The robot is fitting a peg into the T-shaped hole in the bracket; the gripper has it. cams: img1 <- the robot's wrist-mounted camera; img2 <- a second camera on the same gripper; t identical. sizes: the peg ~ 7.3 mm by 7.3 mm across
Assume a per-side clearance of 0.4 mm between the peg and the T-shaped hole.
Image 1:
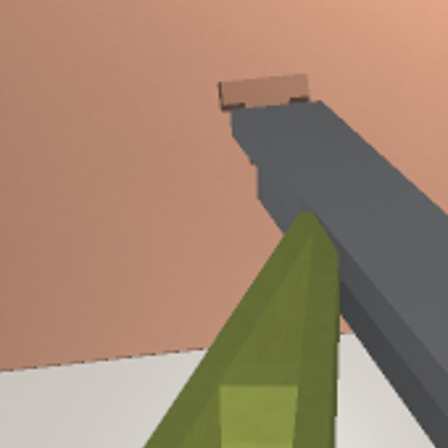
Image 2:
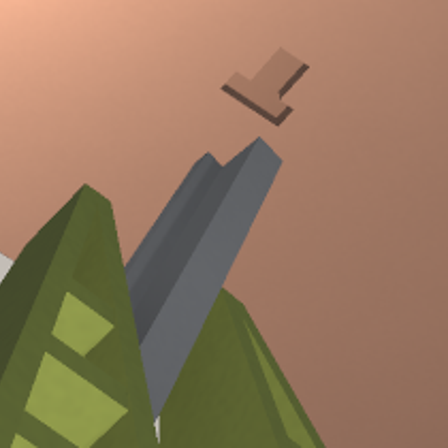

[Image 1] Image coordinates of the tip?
(277, 150)
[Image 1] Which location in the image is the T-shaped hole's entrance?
(267, 120)
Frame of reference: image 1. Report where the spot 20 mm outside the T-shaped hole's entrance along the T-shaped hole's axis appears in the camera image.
(247, 220)
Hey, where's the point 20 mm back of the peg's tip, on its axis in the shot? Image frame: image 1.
(355, 241)
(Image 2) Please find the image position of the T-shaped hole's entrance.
(271, 82)
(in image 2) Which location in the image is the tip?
(245, 169)
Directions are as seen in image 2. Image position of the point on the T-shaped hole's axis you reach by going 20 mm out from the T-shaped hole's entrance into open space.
(288, 193)
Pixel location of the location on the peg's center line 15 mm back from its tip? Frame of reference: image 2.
(202, 246)
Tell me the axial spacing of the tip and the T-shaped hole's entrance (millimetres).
14.7
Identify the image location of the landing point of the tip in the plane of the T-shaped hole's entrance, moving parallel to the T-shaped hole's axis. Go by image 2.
(238, 91)
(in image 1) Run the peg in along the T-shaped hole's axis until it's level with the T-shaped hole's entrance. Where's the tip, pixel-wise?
(288, 85)
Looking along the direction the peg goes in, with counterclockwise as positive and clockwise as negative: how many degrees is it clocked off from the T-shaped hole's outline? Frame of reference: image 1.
-6°
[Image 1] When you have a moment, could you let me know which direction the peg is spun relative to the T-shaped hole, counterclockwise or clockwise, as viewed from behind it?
Clockwise
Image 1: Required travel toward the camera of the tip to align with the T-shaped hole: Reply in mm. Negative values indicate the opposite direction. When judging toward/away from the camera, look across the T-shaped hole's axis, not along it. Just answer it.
-3.6
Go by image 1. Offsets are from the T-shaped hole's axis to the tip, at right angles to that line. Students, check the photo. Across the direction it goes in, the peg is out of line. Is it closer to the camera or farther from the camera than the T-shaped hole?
Closer
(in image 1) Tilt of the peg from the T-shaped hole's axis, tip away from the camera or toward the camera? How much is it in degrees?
9° away
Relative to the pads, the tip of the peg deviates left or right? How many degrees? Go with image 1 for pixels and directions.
19° left
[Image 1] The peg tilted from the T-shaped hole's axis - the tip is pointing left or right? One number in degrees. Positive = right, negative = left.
-17
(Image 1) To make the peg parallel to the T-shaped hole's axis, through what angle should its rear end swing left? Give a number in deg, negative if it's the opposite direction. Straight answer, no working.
17
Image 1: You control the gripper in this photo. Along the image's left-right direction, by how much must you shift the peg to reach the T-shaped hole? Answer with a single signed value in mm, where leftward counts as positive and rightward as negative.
+1.3 mm
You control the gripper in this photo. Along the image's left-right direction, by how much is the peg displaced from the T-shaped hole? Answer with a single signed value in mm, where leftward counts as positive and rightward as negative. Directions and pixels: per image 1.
-1.3 mm
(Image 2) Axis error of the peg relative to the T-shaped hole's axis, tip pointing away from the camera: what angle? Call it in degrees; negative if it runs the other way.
11
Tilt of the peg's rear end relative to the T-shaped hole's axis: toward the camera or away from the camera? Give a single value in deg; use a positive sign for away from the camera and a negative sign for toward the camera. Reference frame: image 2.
-11
